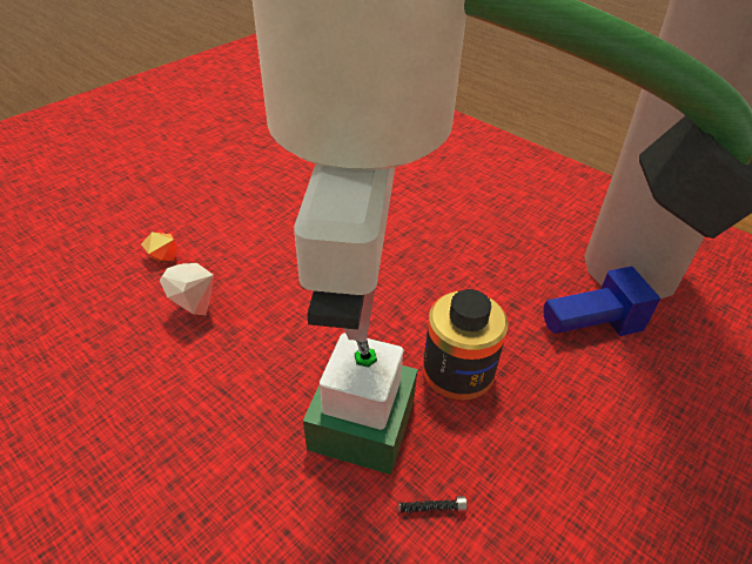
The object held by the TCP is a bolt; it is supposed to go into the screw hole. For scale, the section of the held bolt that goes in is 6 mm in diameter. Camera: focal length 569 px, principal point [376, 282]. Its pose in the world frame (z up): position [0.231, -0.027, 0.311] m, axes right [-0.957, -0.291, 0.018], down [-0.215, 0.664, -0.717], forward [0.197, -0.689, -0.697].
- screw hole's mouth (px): [365, 355]
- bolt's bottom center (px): [364, 349]
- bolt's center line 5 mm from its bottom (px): [363, 345]
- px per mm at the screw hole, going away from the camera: 1.4
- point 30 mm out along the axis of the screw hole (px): [365, 318]
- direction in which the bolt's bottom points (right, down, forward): [0.10, 0.53, 0.84]
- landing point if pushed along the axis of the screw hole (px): [364, 360]
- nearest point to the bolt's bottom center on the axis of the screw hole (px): [365, 343]
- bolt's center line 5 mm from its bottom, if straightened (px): [364, 343]

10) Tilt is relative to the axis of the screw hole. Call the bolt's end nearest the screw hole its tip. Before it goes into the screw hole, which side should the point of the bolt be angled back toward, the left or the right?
It should be angled back toward the left.

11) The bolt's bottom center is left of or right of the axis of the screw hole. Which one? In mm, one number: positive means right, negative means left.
-1

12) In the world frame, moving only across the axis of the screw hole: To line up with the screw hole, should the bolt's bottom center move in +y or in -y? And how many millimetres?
4 mm -y

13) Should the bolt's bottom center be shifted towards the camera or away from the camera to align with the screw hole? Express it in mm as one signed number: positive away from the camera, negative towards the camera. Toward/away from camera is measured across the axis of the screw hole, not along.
4

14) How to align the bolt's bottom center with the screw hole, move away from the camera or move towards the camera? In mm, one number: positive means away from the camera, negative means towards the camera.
4

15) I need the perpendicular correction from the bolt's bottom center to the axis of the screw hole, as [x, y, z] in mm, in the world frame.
[0.4, -4.0, 0.0]

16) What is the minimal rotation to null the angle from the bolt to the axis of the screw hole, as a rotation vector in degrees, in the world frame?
[15, -2, 0]
